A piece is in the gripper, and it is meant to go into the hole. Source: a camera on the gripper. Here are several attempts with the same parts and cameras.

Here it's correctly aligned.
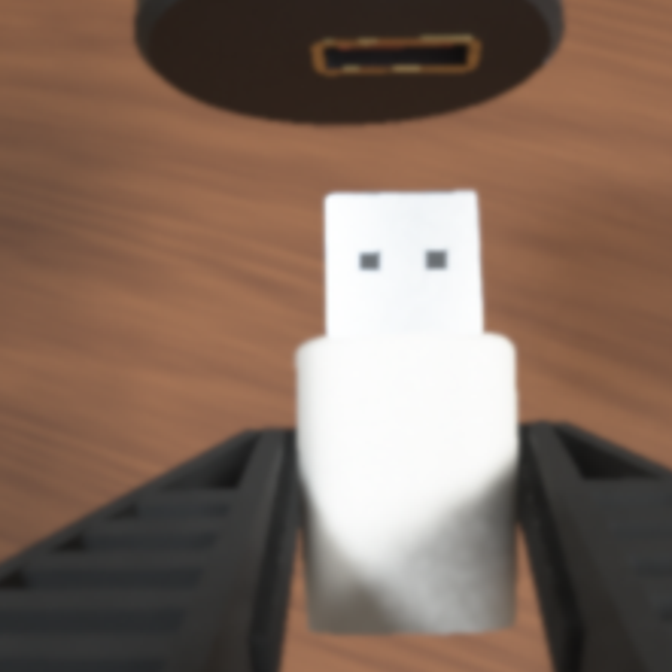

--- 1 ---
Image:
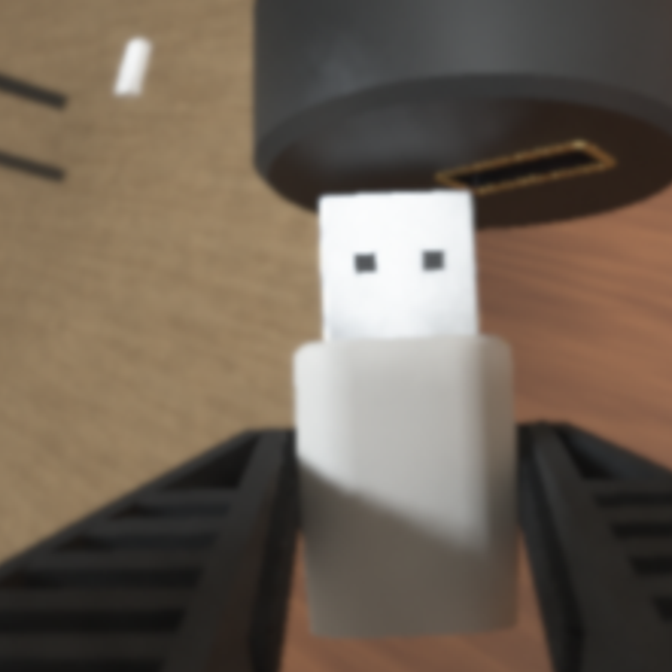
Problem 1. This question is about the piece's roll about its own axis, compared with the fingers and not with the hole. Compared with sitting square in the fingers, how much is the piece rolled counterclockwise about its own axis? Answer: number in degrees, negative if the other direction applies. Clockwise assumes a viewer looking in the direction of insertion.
0
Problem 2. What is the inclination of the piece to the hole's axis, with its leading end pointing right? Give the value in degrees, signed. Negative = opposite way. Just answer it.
-1
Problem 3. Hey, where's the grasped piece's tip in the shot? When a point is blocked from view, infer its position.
x=396, y=199
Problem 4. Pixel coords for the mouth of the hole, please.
x=524, y=169
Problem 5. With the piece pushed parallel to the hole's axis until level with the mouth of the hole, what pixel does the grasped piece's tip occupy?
x=395, y=180
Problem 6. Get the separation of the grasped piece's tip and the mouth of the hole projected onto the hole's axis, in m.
0.0017

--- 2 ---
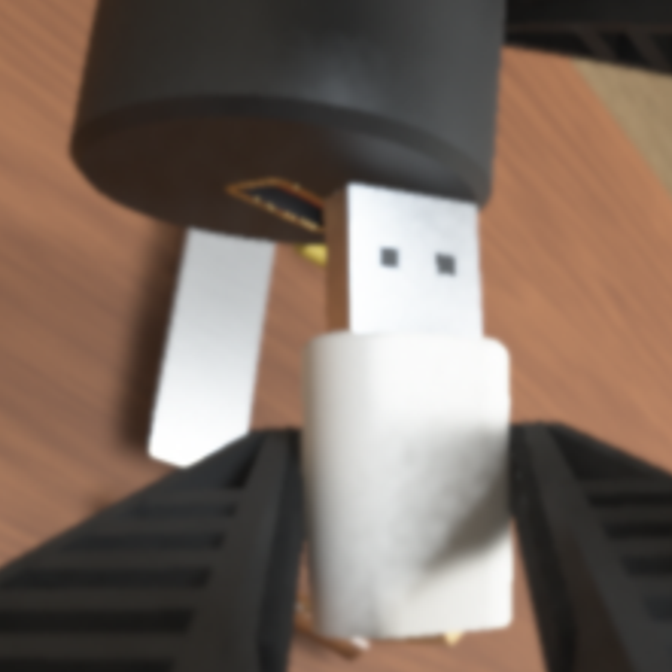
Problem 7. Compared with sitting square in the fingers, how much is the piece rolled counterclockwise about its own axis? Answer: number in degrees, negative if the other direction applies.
-31
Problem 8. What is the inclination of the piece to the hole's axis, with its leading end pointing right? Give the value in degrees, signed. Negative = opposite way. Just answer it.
-7
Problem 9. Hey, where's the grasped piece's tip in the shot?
x=400, y=200
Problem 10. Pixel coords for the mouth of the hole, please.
x=299, y=206
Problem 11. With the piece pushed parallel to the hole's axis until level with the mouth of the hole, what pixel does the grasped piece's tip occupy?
x=401, y=190
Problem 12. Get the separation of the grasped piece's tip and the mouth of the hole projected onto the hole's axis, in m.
0.0008

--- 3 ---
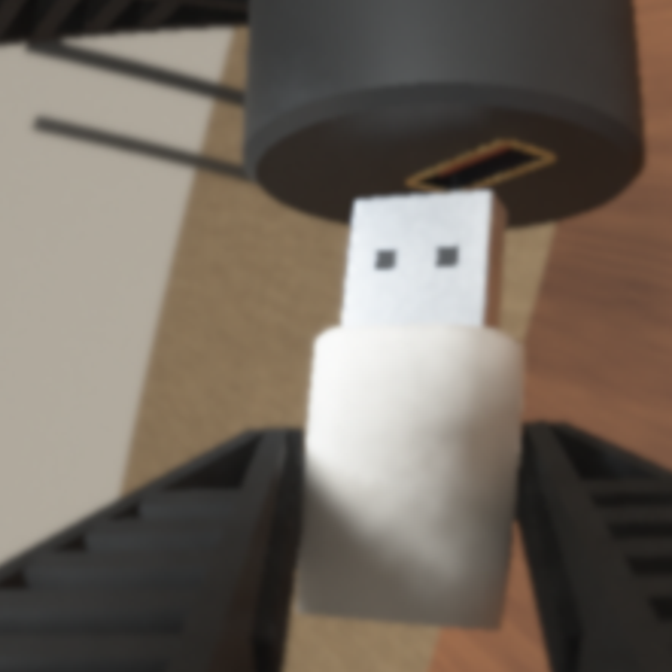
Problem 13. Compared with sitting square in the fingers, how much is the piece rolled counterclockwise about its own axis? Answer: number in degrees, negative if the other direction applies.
22
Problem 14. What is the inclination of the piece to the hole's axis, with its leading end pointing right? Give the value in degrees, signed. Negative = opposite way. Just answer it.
4
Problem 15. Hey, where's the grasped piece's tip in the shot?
x=430, y=203
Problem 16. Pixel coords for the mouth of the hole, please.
x=478, y=169
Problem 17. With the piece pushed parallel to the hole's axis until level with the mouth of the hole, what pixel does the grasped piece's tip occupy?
x=430, y=156
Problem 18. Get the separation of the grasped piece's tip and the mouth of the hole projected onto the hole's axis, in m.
0.0043

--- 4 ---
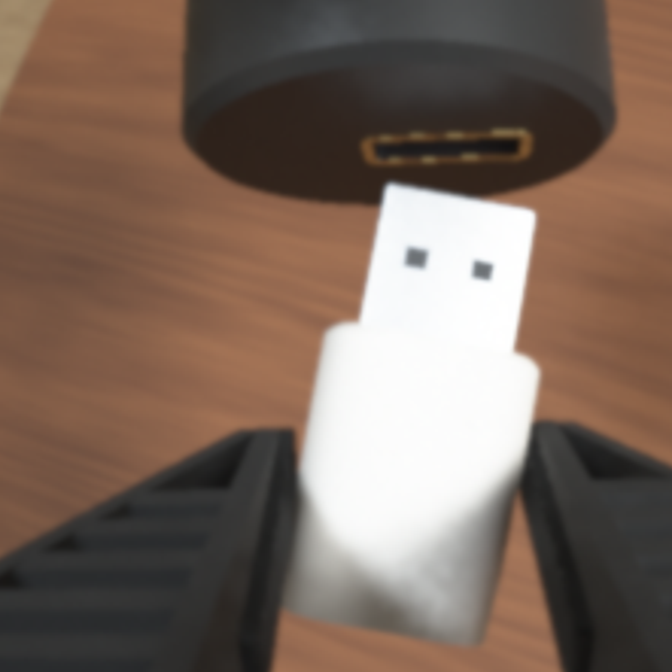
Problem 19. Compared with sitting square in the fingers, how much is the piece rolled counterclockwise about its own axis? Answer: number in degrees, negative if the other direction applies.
-1
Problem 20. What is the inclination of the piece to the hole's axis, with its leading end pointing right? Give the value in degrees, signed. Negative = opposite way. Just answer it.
12
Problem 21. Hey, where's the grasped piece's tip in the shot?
x=459, y=203
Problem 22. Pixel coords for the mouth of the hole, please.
x=447, y=148
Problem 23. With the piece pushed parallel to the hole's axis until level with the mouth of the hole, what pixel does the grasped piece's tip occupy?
x=456, y=142
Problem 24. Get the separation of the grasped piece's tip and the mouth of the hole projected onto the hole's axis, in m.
0.0054

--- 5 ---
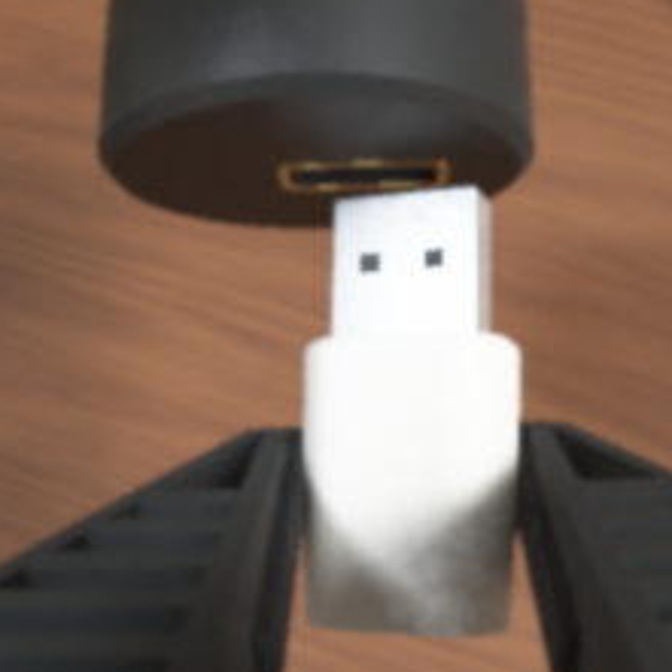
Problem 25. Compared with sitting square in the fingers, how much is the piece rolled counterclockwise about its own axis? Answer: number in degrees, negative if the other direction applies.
20
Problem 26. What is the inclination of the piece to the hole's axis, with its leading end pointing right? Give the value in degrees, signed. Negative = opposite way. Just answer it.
2
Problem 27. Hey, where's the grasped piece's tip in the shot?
x=412, y=200
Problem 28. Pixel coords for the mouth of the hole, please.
x=363, y=176
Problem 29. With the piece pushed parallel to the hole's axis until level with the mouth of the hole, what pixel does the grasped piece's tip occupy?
x=411, y=169
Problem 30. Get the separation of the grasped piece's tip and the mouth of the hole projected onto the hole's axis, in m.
0.0027

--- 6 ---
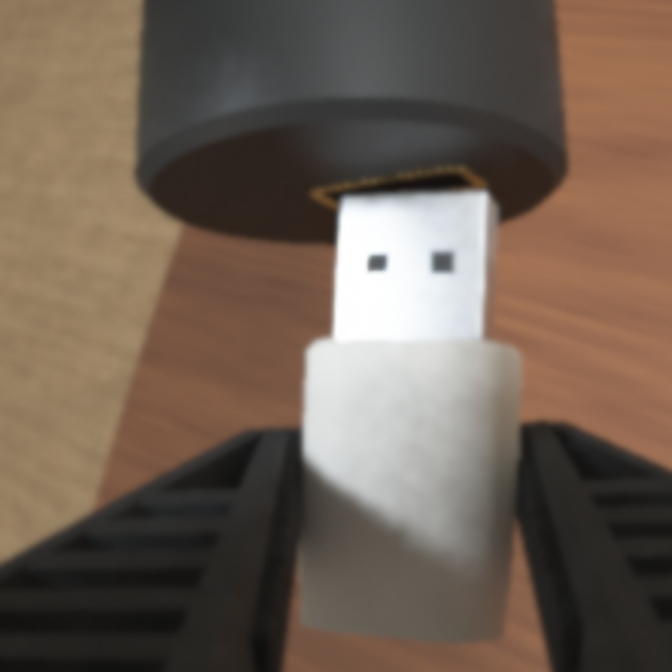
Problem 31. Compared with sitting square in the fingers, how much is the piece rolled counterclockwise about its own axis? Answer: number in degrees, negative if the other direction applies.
17
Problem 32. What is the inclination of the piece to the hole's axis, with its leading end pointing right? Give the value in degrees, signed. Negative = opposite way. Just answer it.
4
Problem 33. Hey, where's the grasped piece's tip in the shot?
x=419, y=199
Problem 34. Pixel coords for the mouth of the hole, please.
x=397, y=189
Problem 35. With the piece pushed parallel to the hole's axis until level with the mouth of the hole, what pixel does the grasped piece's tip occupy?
x=419, y=181
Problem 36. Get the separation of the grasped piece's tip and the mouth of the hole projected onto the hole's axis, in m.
0.0016

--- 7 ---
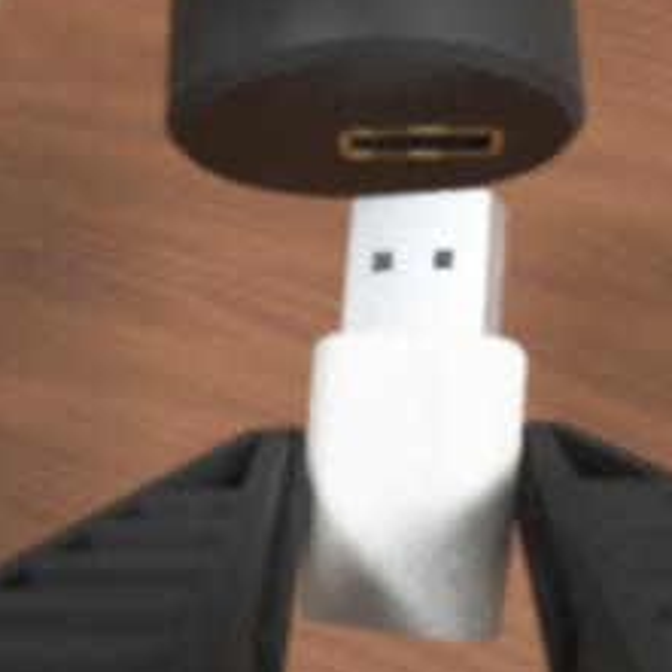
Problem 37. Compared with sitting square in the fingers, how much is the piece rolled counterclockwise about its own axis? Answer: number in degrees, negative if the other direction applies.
26
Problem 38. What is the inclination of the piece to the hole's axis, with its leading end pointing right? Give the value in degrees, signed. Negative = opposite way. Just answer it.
6
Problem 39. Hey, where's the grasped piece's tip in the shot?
x=429, y=200
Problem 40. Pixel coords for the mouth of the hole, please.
x=421, y=143
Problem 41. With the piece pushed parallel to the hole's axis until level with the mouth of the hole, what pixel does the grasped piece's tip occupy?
x=426, y=126
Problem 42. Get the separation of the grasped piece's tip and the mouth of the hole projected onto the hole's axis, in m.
0.0067
